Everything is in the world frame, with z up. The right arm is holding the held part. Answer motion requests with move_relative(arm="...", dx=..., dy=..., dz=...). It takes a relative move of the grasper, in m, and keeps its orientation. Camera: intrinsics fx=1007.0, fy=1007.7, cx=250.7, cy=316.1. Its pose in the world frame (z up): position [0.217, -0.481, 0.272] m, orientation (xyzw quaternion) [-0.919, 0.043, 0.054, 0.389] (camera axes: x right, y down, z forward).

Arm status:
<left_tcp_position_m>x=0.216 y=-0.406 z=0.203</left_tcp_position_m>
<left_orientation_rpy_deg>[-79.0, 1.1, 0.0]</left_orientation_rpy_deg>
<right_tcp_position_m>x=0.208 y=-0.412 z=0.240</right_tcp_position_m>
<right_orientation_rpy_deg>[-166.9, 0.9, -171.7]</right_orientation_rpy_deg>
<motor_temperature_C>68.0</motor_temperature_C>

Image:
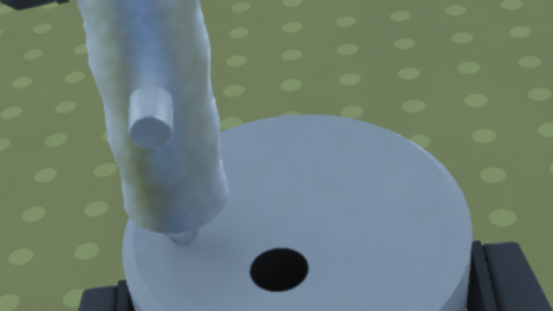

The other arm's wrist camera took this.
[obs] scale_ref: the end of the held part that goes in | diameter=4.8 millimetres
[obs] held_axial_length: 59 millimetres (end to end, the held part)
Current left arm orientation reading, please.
[-79.0, 1.1, 0.0]
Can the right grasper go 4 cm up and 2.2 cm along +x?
move_relative(arm="right", dx=0.022, dy=0.000, dz=0.040)
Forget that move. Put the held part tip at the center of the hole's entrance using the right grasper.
move_relative(arm="right", dx=0.009, dy=-0.005, dz=-0.001)
